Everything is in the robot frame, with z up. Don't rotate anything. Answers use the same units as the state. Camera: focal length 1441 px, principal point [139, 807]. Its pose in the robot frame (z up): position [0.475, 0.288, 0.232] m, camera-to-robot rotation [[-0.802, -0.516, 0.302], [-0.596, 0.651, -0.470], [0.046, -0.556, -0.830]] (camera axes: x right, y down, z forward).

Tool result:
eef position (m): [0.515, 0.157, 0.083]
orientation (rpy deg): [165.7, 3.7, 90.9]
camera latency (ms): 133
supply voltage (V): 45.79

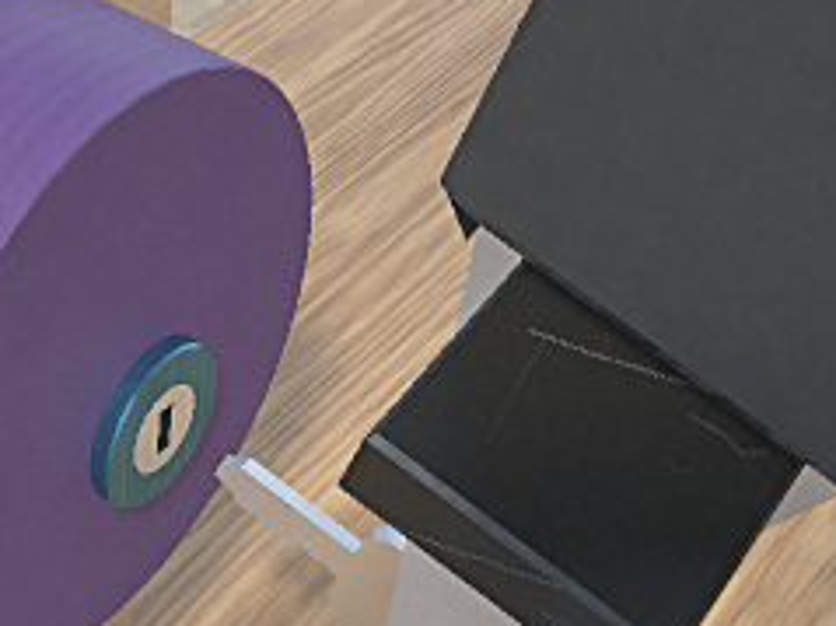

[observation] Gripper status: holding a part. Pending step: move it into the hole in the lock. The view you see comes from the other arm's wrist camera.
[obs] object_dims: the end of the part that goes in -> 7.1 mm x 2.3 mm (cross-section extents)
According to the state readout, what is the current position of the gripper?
[0.515, 0.157, 0.083]
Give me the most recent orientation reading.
[165.7, 3.7, 90.9]
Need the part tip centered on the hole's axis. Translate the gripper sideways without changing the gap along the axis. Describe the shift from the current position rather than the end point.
[0.000, 0.002, 0.003]
